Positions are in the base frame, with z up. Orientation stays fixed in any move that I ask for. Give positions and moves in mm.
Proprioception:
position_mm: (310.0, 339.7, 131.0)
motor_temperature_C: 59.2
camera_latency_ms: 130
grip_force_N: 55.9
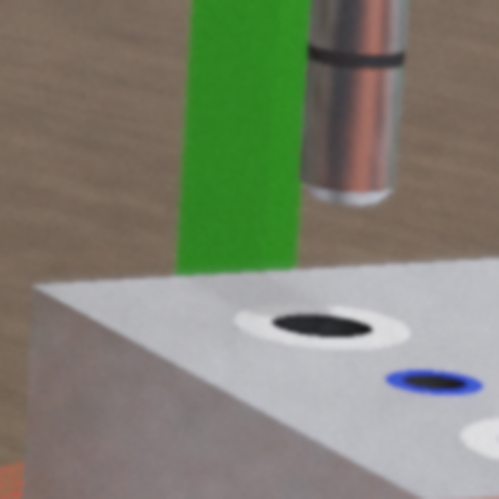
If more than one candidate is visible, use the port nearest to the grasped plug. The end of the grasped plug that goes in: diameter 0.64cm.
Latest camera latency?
130 ms
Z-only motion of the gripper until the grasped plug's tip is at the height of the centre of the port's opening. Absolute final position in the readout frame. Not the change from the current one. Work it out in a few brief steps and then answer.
Now at (310.0, 339.7, 131.0)
Move by (0.0, 0.0, -9.5)
x: 310.0 + 0.0 = 310.0
y: 339.7 + 0.0 = 339.7
z: 131.0 - 9.5 = 121.5
Final answer: (310.0, 339.7, 121.5)
